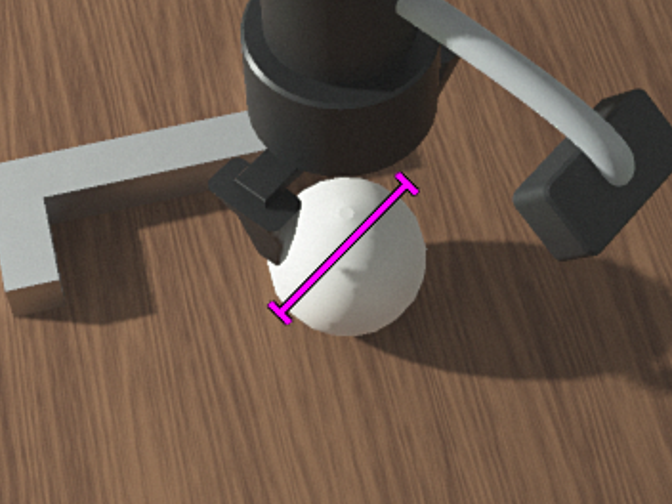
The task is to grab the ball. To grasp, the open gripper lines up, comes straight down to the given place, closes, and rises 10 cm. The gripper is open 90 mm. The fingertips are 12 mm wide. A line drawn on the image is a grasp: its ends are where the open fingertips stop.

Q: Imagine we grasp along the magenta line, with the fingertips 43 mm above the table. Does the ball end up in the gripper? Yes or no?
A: Yes
